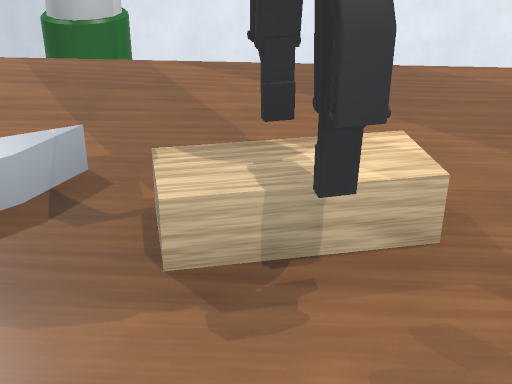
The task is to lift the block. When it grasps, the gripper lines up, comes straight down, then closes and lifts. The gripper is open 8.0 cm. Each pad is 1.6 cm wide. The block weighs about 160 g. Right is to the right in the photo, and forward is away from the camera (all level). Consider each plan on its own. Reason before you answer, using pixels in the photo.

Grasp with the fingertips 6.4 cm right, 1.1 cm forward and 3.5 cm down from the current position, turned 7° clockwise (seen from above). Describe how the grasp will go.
Open fingertips: (400, 172) and (455, 246)
Their height above the table: 0.8 cm
Way in: clear.
The fingers overlap it by 2.8 cm from their tips.
Width at the pads: 5.5 cm
Once gripped, the pads press on it head-on.
Weight: about 160 g
Center of mass: (293, 194), 6.5 cm horizontally from the middle of where it's gripped
The pads can hold that.
Answer: It's held firmly, and lifts cleanly.

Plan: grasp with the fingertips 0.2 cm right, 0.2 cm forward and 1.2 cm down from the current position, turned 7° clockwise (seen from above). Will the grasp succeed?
Open fingertips: (292, 141) and (323, 213)
Their height above the table: 3.0 cm
Way in: clear.
The fingers overlap it by 0.6 cm from their tips.
Width at the pads: 5.6 cm
Once gripped, the pads press on it head-on.
Weight: about 160 g
Center of mass: (293, 194), 0.6 cm horizontally from the middle of where it's gripped
The pads can hold that.
Answer: Yes.

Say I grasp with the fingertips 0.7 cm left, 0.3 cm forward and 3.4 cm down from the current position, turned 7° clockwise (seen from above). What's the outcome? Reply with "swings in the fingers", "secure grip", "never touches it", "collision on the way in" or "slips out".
Open fingertips: (273, 175) and (299, 253)
Their height above the table: 0.9 cm
Way in: clear.
The fingers overlap it by 2.7 cm from their tips.
Width at the pads: 5.6 cm
Once gripped, the pads press on it head-on.
Weight: about 160 g
Center of mass: (293, 194), 0.4 cm horizontally from the middle of where it's gripped
The pads can hold that.
Answer: secure grip

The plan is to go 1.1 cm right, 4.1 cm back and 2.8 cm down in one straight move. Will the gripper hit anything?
Path of the gripper's tip: (302, 150) to (332, 247)
Height above the table: 4.3 cm to 1.5 cm
After 1.2 cm, a finger hits the block at (270, 140).
Answer: Yes.

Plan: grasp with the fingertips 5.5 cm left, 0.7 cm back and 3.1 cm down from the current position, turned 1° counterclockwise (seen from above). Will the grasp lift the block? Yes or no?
Open fingertips: (173, 179) and (201, 258)
Their height above the table: 1.2 cm
Way in: clear.
The fingers overlap it by 2.4 cm from their tips.
Width at the pads: 5.6 cm
Once gripped, the pads press on it about 5° from head-on.
Weight: about 160 g
Center of mass: (293, 194), 5.3 cm horizontally from the middle of where it's gripped
The pads can hold that.
Answer: Yes

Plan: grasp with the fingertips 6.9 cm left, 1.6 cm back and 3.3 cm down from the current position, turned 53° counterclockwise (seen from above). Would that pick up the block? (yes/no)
Open fingertips: (85, 210) and (232, 245)
Their height above the table: 1.0 cm
Way in: a finger hits the block at (232, 194).
Answer: no
